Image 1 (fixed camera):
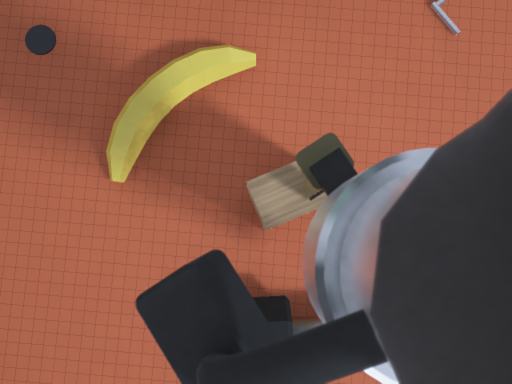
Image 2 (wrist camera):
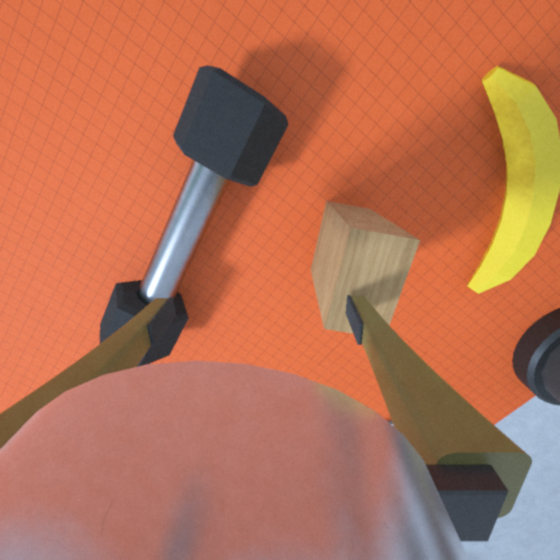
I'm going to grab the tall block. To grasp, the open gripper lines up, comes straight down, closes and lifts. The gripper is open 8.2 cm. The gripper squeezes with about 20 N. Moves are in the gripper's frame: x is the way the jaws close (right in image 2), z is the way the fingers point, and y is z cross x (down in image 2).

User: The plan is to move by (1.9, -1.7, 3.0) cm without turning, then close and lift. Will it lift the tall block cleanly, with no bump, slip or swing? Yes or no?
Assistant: No

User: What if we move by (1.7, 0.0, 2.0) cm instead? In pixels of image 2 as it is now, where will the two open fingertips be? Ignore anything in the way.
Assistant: (217, 289) and (370, 287)

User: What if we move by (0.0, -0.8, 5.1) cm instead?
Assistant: (200, 257) and (331, 255)
